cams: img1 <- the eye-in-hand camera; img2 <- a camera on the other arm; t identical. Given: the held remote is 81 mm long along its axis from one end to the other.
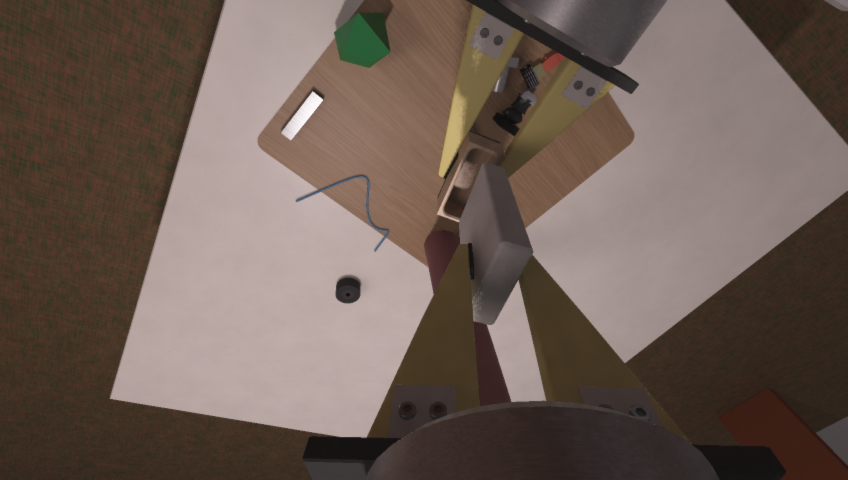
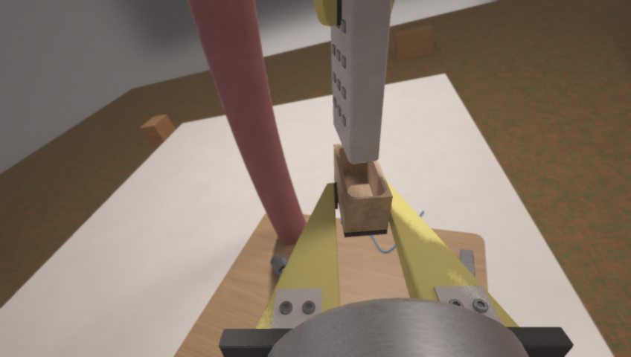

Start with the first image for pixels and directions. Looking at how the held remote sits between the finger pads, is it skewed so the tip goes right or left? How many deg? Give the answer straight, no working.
Left, 1°
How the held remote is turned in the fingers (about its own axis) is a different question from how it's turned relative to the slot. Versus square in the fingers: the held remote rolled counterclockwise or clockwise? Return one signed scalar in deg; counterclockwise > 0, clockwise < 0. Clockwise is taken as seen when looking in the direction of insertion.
-20
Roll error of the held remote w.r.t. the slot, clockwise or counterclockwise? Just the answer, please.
Counterclockwise
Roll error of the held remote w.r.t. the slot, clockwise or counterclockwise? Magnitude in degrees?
Counterclockwise, 4°
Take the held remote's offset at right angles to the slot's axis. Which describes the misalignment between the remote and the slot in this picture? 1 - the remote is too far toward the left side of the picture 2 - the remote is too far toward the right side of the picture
2
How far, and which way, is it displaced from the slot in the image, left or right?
5.5 mm right
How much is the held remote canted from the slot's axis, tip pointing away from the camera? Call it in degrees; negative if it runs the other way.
-1
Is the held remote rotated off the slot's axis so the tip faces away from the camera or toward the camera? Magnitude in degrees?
Toward, 1°
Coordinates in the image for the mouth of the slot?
[469, 186]
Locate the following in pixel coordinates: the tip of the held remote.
[480, 196]
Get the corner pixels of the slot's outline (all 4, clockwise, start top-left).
[471, 146], [499, 158], [467, 221], [441, 212]
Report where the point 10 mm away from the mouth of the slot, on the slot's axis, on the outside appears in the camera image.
[470, 193]
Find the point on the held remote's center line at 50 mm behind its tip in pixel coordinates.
[489, 245]
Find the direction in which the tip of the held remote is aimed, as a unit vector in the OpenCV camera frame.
[0.05, -0.54, 0.84]
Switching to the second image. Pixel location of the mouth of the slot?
[359, 167]
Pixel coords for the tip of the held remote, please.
[353, 141]
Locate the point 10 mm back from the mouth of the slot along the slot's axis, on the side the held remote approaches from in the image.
[360, 151]
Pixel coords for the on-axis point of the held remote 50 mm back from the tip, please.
[355, 29]
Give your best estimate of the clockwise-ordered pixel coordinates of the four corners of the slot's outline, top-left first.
[337, 146], [367, 143], [386, 193], [349, 196]
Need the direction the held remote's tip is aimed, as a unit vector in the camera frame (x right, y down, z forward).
[0.07, 0.80, 0.60]
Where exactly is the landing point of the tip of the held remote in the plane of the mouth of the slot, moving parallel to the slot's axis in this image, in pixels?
[352, 171]
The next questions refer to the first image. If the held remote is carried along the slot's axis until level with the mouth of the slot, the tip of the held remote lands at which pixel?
[478, 184]
